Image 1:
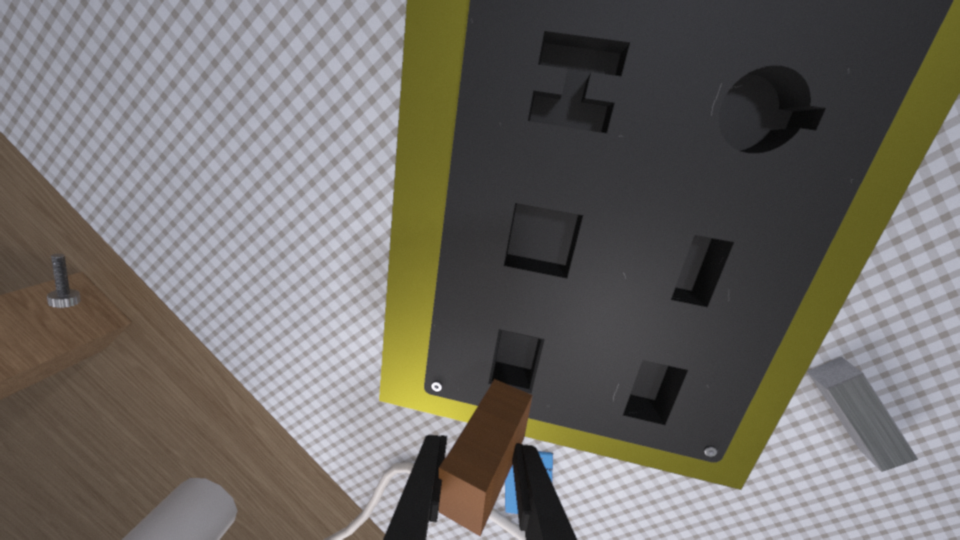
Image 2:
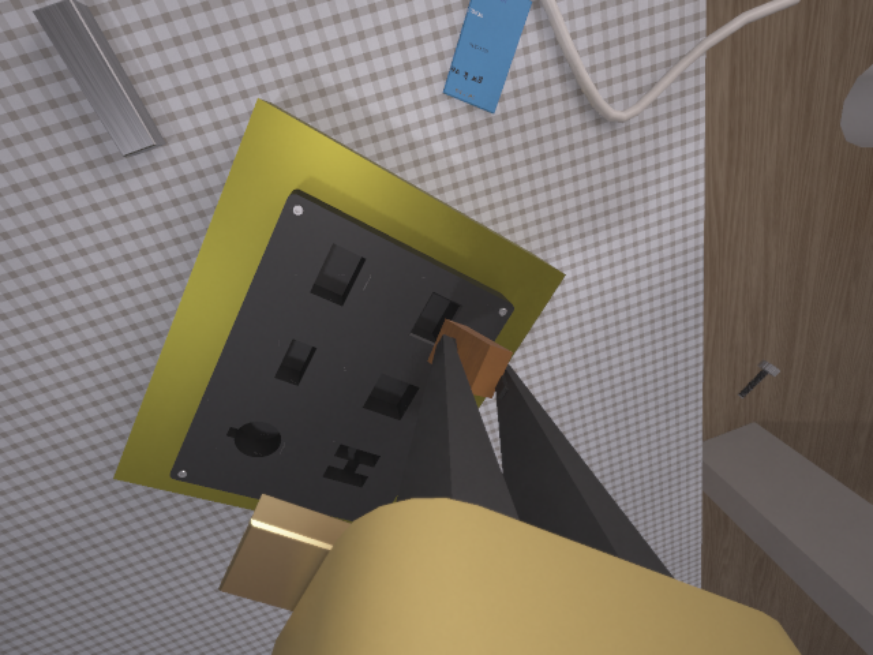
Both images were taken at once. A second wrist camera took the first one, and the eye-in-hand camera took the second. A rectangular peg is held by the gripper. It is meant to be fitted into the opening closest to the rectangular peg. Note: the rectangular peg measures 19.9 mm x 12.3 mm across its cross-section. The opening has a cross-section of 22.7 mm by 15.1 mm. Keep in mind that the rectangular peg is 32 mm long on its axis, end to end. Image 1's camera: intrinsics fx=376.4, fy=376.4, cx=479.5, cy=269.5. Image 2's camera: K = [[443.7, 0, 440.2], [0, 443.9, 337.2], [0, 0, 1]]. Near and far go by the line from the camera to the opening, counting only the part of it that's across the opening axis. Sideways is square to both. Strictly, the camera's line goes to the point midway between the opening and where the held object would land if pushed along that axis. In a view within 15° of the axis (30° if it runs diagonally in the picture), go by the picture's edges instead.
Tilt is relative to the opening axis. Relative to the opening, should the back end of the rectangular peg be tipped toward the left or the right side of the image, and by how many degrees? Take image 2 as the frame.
Toward the left side, 18 degrees
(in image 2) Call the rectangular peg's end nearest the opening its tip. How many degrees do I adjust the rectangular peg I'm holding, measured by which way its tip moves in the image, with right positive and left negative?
18°
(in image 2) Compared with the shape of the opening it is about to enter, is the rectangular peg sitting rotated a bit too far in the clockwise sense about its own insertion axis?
No
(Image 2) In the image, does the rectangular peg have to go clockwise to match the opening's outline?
Yes.
